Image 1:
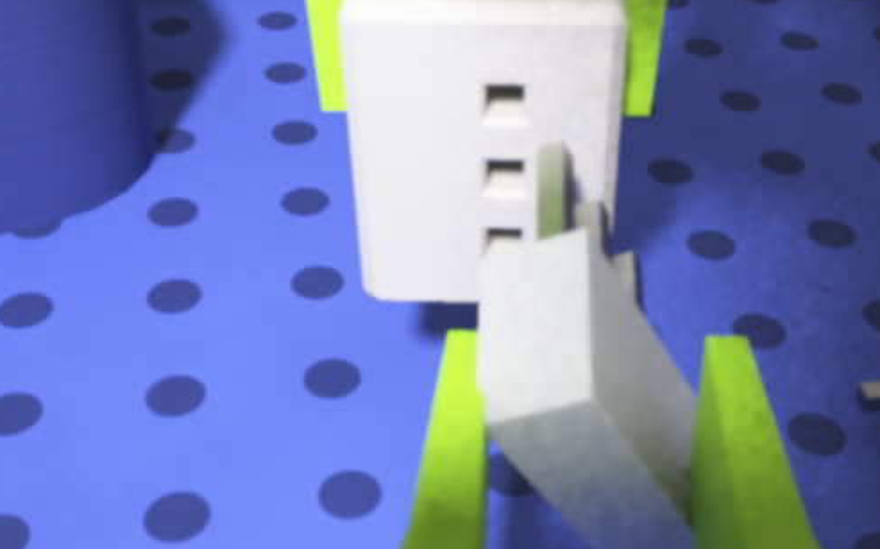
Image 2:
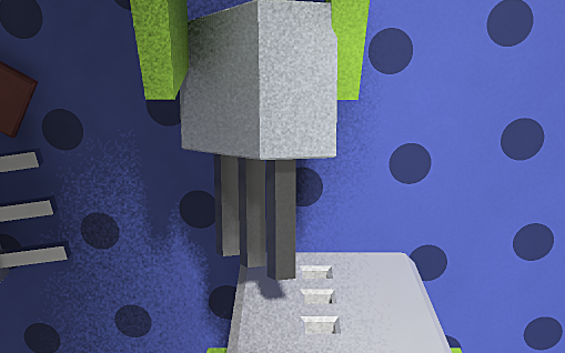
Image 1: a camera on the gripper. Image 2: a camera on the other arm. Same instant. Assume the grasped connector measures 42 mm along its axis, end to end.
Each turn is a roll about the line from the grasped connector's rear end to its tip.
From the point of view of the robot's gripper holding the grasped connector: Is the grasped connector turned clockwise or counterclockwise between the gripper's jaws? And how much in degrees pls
26° counterclockwise
